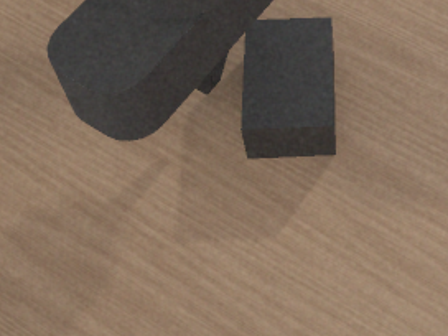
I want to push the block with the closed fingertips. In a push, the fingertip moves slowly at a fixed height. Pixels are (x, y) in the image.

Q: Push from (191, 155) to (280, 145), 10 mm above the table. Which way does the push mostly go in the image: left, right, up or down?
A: right

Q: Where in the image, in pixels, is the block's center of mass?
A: (290, 86)

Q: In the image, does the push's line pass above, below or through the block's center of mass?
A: Below it

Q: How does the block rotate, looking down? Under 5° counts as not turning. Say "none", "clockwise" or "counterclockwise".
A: counterclockwise
